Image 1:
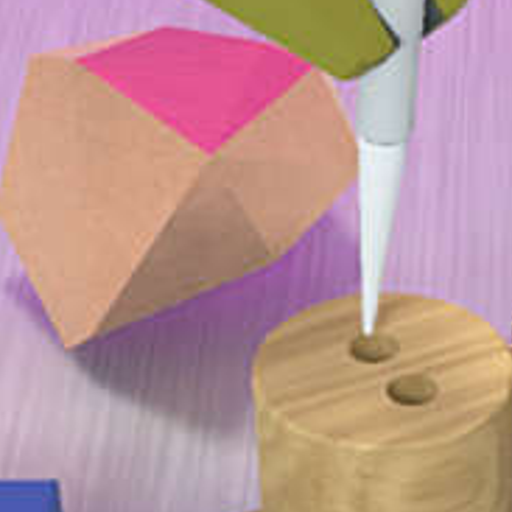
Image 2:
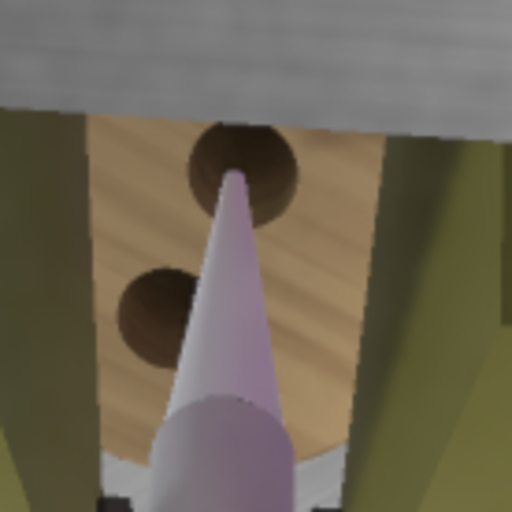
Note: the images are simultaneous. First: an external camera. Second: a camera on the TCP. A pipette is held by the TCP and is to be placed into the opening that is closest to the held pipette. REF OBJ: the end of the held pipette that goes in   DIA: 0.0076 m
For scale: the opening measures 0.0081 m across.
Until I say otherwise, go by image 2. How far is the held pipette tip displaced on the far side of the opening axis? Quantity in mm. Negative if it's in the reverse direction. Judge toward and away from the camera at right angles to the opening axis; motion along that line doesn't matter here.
-1
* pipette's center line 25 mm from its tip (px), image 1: (378, 197)
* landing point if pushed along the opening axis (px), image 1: (368, 347)
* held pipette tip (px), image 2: (234, 180)
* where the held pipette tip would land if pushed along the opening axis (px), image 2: (237, 165)

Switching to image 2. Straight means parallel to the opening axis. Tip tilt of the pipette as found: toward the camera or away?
As found, the tip is tilted 4° toward the camera.

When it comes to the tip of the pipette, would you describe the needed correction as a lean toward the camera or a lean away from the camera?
Away
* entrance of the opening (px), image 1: (373, 347)
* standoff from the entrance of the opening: 3 mm
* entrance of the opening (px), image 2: (243, 173)
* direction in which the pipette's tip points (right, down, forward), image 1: [-0.13, 0.73, 0.67]
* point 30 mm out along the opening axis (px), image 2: (213, 346)
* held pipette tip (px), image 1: (368, 331)
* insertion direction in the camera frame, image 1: [-0.04, 0.74, 0.67]
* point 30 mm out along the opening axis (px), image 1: (367, 186)

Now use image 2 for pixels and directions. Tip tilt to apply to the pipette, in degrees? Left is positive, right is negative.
-3°

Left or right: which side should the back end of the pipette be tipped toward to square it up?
Left
